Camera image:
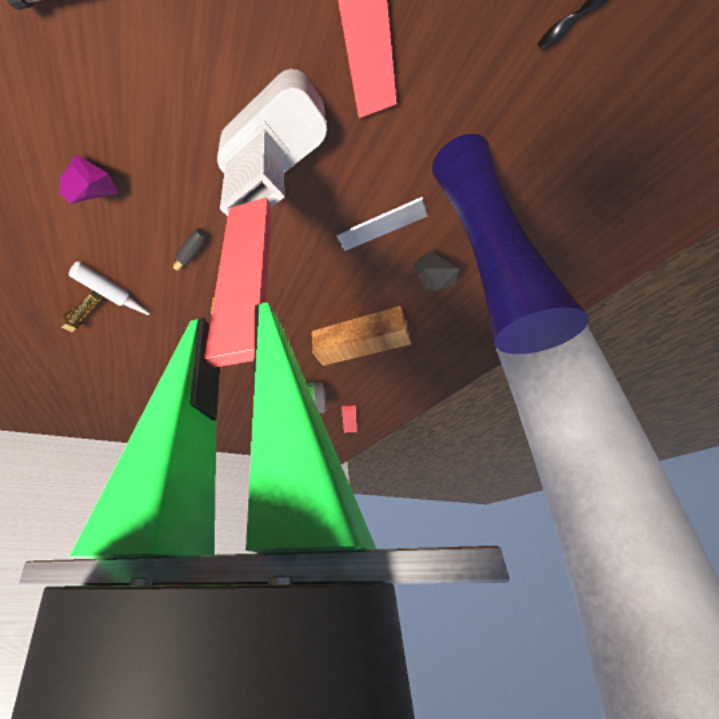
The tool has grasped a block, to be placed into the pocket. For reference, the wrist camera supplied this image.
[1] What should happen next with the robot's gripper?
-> Turn the block 21° counterclockwise, as seen from its rear end. Then guide it straight in.

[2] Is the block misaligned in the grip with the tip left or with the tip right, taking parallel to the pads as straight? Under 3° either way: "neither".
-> neither

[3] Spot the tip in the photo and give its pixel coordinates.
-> (250, 208)

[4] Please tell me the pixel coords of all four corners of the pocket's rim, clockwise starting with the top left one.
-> (230, 209), (262, 184), (273, 196), (241, 219)

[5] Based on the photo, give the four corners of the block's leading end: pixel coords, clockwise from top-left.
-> (229, 208), (267, 196), (271, 207), (234, 219)

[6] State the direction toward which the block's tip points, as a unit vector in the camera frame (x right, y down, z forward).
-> [0.04, -0.82, 0.57]

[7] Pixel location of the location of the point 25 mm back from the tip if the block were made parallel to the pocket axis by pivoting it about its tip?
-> (248, 247)

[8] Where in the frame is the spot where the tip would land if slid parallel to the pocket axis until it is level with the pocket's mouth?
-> (250, 202)
